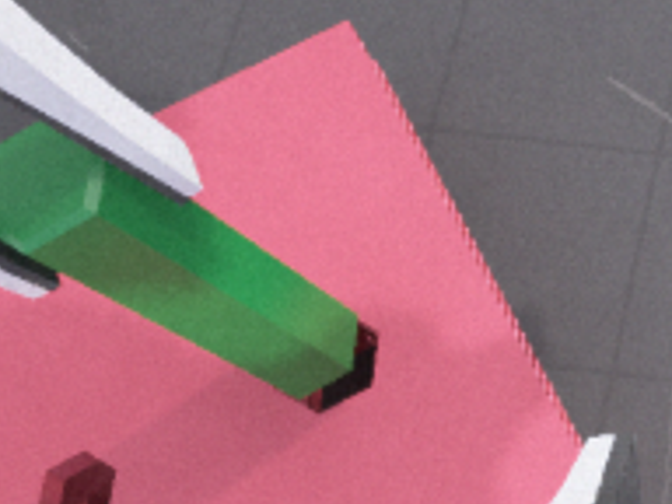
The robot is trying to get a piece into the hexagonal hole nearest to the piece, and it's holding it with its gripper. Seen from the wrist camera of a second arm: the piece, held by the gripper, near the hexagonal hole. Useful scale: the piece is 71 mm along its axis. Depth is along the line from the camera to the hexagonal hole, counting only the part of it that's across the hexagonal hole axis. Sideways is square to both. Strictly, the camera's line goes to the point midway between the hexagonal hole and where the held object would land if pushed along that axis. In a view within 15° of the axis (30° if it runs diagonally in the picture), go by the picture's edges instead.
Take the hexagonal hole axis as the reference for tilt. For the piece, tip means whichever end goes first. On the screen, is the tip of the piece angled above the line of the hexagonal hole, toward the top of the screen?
Yes

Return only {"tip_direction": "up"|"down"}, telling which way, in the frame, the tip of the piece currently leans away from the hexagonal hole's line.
{"tip_direction": "up"}

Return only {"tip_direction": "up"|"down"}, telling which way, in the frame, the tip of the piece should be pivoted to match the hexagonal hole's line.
{"tip_direction": "down"}

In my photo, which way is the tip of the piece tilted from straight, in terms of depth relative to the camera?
Toward the camera

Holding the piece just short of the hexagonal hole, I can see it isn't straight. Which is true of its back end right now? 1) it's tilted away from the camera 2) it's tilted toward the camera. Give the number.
1

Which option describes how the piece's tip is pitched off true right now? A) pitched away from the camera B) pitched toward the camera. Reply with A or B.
B
